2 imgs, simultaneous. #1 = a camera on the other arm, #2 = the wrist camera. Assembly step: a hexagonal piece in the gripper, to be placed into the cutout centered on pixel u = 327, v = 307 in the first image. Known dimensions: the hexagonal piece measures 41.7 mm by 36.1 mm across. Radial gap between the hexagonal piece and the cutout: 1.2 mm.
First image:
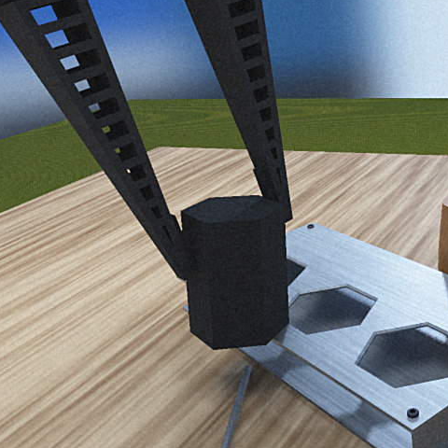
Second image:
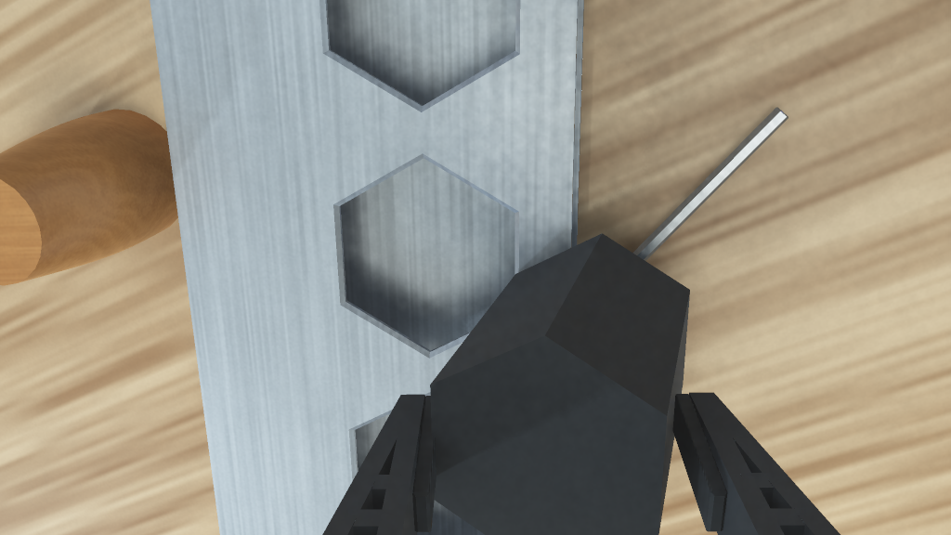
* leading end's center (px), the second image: [598, 328]
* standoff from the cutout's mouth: 2 mm
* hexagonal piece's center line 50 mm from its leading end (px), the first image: [233, 216]
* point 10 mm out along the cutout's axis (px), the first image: [325, 287]
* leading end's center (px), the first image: [240, 327]
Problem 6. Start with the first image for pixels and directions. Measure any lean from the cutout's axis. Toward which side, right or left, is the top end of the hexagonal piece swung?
right
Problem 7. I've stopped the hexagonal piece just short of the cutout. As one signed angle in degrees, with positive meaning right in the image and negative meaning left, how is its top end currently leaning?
6°
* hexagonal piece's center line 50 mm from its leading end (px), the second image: [547, 448]
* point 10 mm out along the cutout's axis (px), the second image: [414, 275]
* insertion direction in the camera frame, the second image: [0.19, -0.32, 0.93]
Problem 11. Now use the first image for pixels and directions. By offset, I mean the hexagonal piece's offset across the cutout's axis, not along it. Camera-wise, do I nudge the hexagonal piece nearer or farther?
farther
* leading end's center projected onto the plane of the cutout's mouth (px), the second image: [598, 324]
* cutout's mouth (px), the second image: [426, 260]
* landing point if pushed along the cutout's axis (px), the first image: [241, 331]
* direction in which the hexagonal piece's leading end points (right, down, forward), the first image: [0.00, 0.97, 0.25]
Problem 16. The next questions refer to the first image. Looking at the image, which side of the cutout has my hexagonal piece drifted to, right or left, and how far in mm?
Left, 39 mm
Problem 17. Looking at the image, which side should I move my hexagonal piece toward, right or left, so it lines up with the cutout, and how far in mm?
Right, 39 mm
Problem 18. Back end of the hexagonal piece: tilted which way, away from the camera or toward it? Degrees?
Away from the camera, 3°
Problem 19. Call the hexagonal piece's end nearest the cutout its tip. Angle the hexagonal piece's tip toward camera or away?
away
